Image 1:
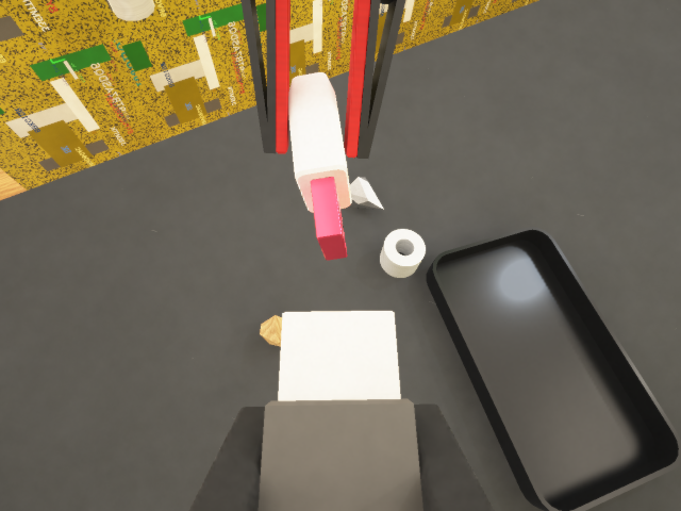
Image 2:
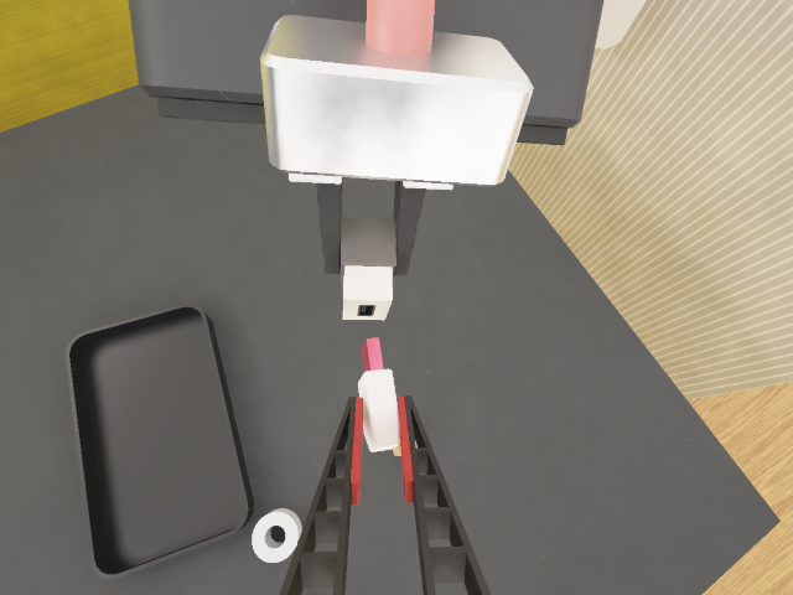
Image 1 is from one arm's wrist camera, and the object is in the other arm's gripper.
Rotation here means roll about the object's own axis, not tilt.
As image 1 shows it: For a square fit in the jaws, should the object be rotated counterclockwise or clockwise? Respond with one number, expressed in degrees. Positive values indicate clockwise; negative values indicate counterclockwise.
11
